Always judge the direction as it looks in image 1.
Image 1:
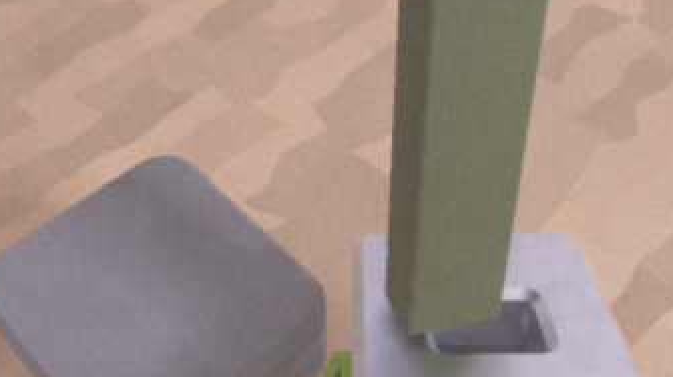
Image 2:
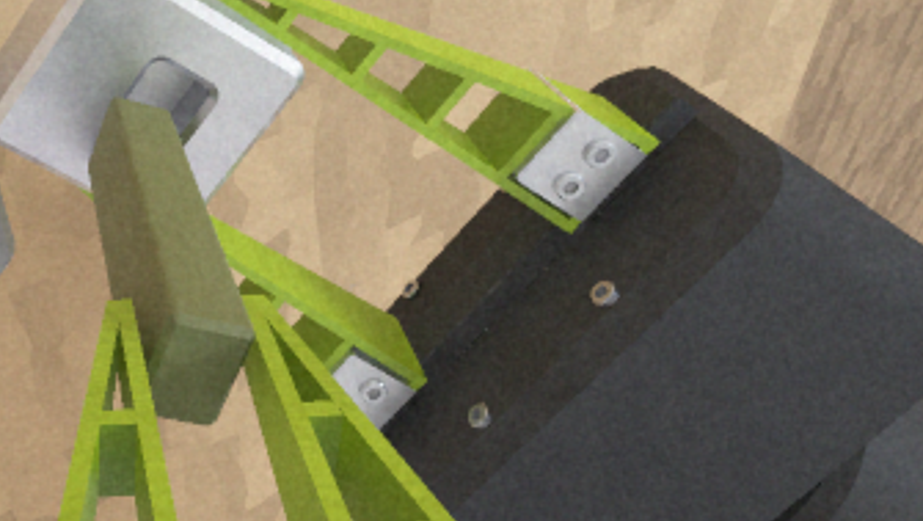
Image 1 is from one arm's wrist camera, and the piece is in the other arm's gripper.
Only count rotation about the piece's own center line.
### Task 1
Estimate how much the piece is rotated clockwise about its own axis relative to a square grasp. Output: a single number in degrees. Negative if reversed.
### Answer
18

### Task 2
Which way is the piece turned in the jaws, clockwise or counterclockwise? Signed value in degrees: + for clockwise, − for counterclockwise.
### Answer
18
